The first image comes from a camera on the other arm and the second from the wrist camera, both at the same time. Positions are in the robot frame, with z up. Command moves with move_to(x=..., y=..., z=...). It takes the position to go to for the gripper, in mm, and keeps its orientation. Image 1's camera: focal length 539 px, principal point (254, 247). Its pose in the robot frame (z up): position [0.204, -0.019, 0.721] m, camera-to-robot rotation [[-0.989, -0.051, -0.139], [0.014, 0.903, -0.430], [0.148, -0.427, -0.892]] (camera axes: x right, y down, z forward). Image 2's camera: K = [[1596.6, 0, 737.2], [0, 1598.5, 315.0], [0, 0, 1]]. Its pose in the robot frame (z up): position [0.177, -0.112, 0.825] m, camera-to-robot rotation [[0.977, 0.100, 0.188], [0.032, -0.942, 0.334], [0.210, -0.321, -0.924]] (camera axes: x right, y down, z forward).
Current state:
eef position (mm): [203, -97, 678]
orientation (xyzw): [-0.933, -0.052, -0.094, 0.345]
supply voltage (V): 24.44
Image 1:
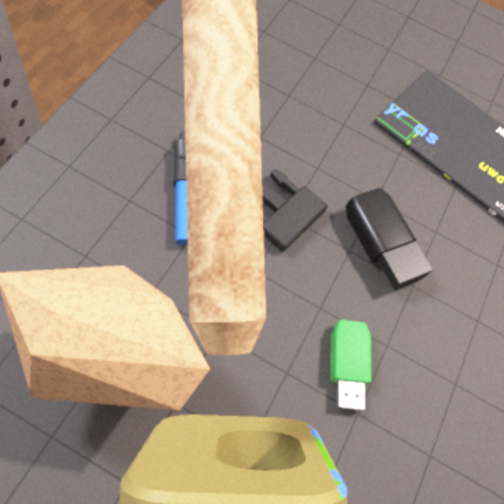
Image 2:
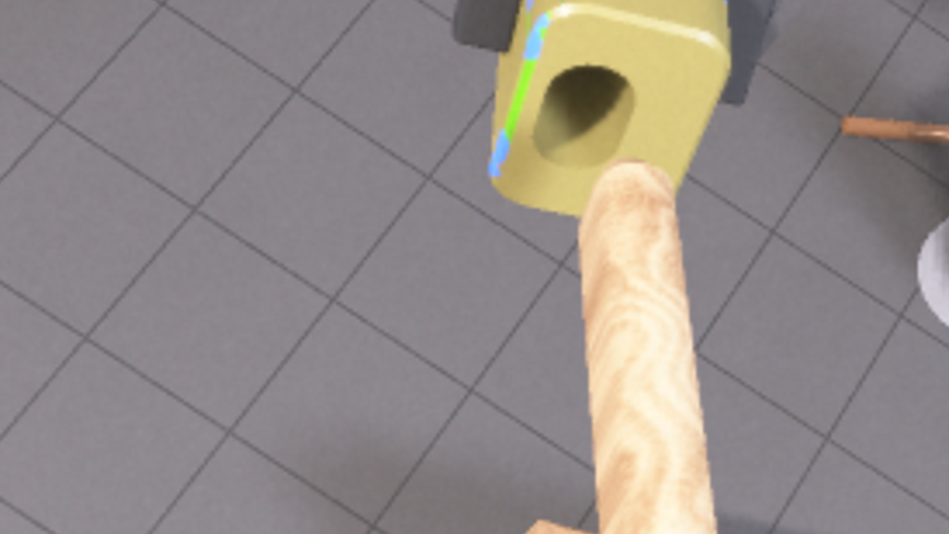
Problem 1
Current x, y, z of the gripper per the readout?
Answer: [203, -97, 678]
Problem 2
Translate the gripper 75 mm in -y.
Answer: move_to(x=203, y=-172, z=678)
